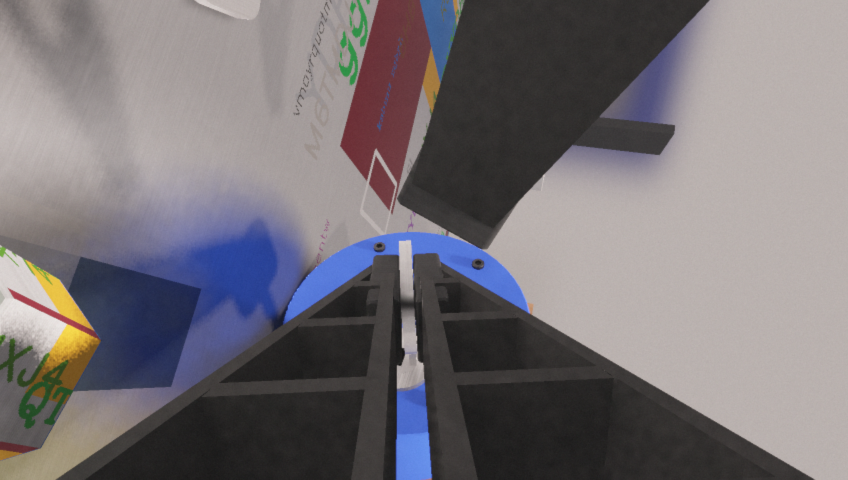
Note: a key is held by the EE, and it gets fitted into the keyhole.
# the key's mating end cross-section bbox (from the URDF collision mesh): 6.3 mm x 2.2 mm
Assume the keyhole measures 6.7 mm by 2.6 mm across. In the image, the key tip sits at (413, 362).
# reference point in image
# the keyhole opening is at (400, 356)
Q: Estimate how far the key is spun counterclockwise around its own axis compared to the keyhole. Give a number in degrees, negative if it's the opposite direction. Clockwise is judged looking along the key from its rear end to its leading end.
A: 18
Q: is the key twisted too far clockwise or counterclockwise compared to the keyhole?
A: counterclockwise
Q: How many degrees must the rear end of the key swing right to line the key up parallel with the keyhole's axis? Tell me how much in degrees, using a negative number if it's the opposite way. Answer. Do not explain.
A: 0
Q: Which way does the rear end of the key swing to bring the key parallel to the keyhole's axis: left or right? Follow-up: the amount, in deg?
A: 0°
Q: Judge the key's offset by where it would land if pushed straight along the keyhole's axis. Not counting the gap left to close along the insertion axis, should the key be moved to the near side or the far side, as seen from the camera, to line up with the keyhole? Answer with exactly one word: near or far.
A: far
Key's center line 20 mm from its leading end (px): (410, 325)
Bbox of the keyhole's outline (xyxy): [393, 347, 407, 366]
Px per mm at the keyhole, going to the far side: 2.7
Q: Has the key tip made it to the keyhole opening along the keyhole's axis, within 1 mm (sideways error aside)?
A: Yes
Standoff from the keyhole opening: 0.2 mm
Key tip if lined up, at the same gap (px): (400, 356)
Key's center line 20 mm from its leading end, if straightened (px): (409, 325)
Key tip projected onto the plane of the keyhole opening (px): (413, 363)
